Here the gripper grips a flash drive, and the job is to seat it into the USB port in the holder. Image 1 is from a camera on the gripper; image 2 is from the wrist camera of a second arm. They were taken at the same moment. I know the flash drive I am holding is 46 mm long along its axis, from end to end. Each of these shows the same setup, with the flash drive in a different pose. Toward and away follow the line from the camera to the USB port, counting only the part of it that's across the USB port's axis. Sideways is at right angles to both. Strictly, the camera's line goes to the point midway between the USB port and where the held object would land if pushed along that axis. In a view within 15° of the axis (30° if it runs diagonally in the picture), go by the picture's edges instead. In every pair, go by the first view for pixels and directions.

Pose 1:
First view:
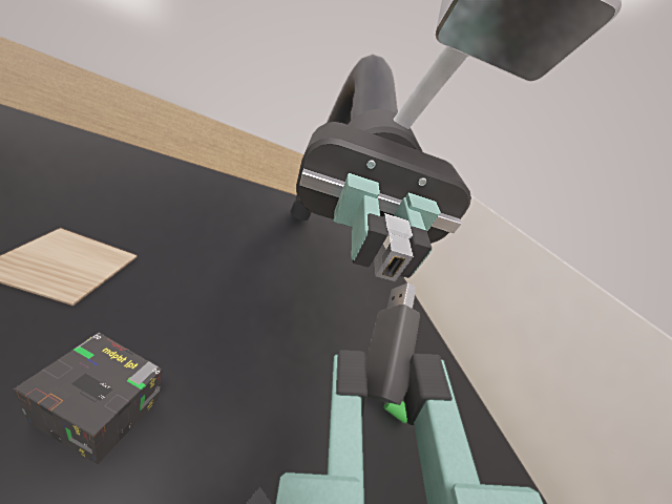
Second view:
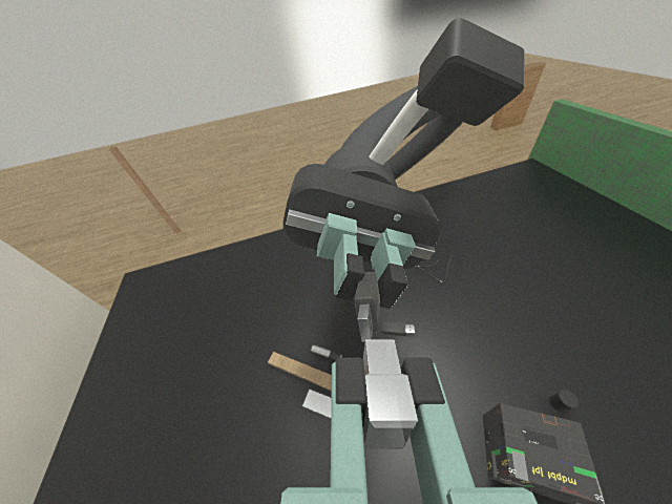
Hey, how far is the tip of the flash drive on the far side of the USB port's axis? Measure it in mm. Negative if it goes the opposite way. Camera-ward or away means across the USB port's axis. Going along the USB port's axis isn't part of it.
3
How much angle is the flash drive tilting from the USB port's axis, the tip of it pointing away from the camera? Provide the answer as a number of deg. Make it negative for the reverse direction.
-9
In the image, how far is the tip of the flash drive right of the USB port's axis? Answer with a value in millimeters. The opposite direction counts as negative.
3

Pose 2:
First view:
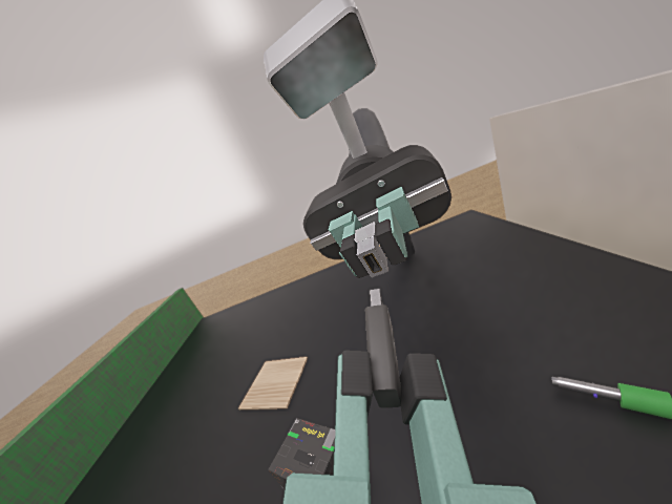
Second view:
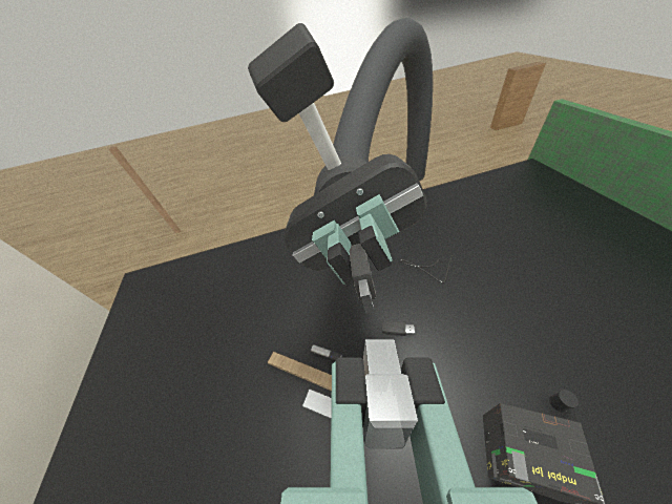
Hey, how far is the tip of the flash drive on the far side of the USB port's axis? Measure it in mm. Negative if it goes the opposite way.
1
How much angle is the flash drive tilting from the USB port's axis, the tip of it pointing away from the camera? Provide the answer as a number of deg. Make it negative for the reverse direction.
-5
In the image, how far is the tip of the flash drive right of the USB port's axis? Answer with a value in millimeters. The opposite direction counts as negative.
2

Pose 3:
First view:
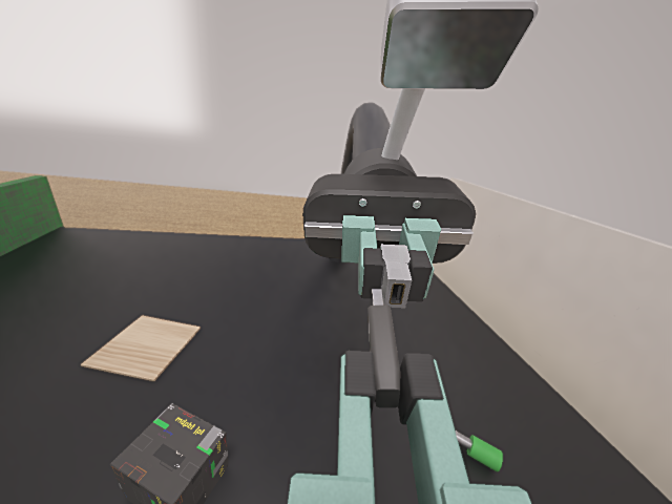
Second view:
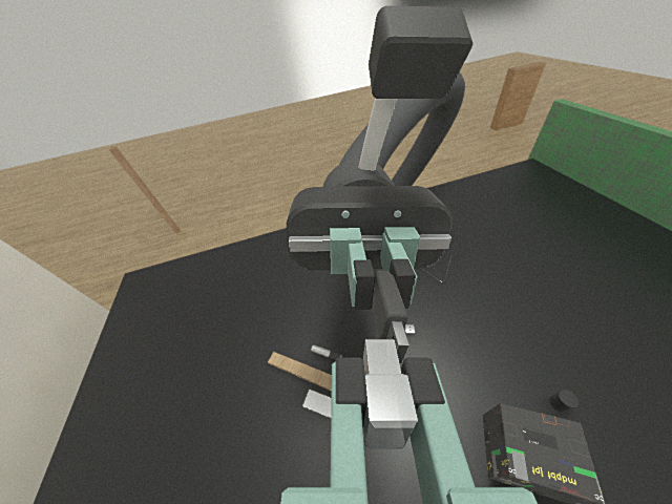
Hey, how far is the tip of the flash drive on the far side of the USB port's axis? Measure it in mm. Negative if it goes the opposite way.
0
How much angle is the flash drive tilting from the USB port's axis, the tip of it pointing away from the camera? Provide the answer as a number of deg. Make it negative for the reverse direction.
-5
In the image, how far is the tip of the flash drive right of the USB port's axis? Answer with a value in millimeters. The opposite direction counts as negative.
-10

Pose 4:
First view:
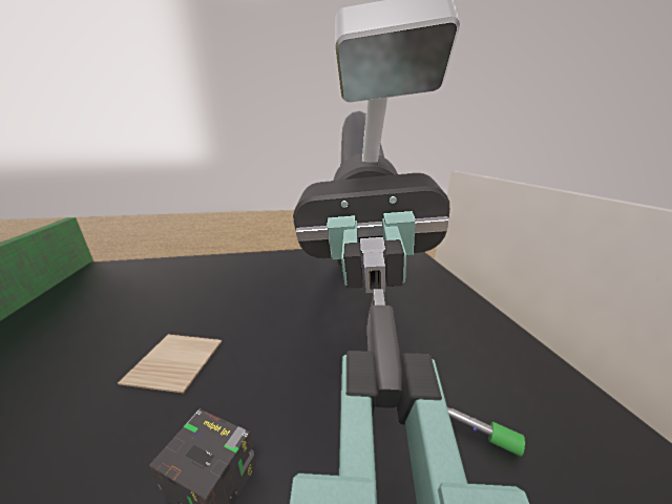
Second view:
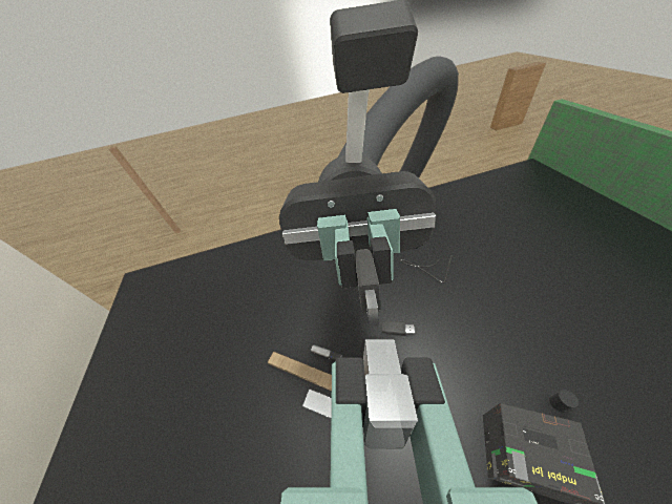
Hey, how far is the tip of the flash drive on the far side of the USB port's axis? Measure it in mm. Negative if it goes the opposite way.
-2
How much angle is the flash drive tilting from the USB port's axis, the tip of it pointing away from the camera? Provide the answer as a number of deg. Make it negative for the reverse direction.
-6
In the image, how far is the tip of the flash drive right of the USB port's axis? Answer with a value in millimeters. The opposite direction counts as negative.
0

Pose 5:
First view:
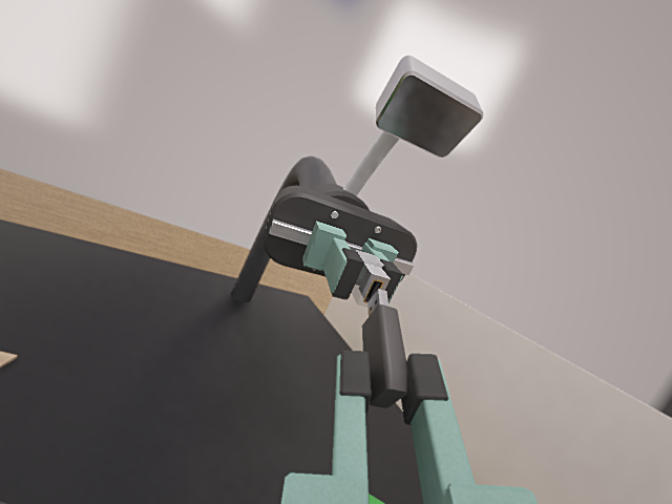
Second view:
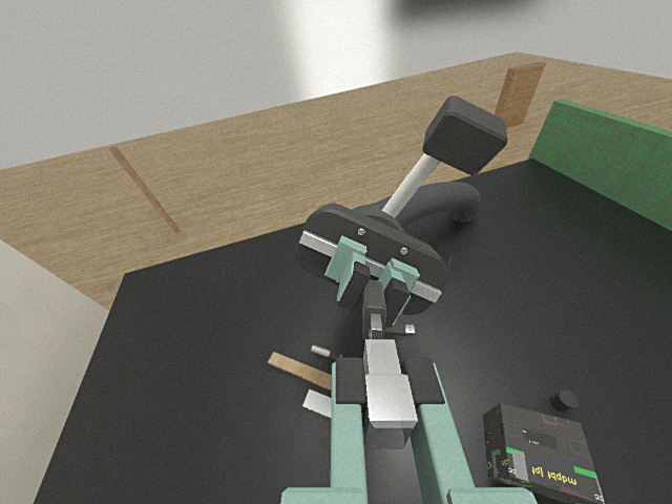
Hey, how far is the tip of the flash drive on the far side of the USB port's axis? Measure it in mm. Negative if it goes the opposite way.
0
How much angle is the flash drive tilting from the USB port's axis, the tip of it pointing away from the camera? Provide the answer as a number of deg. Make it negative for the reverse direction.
-8
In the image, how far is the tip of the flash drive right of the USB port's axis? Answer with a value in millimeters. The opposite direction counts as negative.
0

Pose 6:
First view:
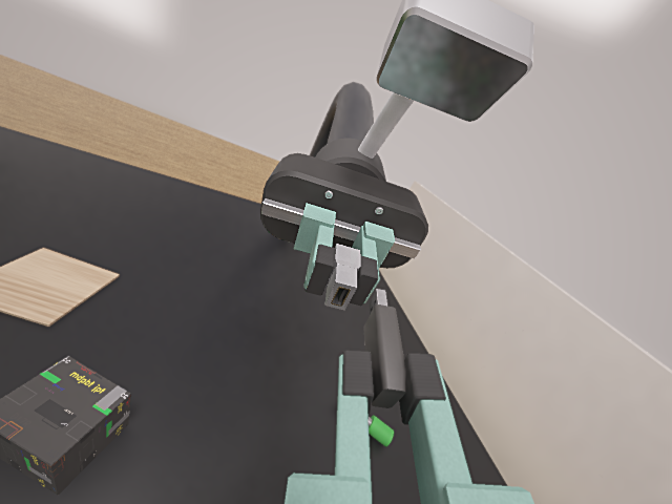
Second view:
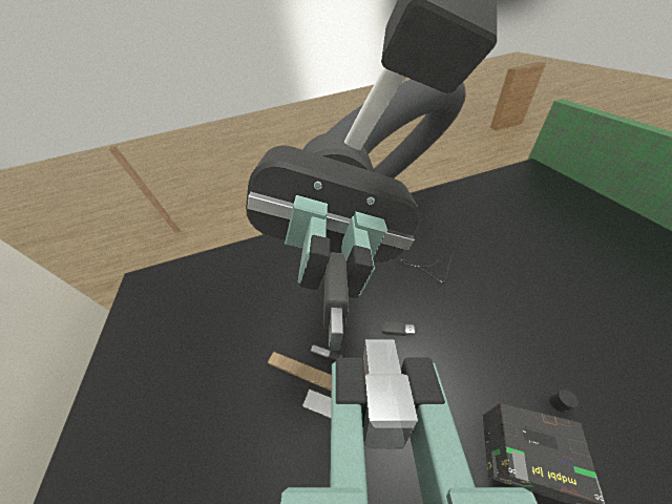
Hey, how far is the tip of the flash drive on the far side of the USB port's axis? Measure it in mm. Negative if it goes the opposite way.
0
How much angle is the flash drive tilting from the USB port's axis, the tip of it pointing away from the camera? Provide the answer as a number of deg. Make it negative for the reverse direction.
0
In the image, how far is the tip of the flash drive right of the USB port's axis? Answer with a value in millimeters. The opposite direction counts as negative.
18
